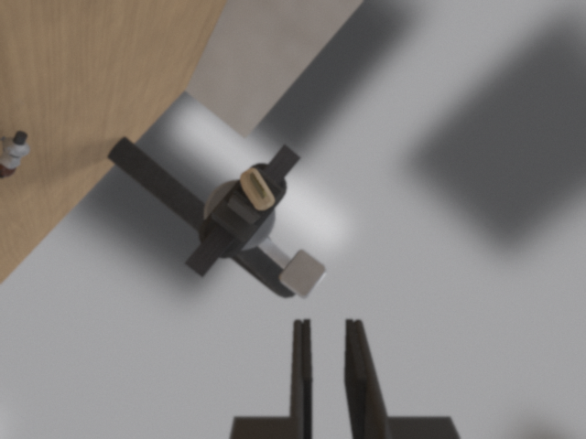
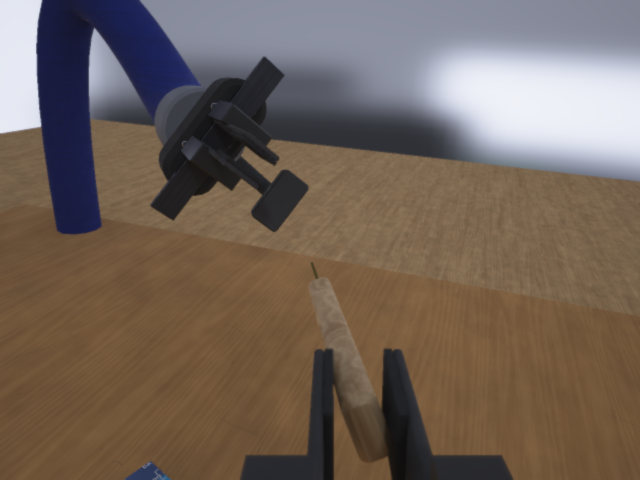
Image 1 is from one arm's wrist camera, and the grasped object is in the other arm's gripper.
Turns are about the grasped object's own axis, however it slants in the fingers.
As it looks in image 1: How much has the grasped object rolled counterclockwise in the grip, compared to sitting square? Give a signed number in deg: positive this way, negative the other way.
-19
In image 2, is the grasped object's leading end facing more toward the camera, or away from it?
Away
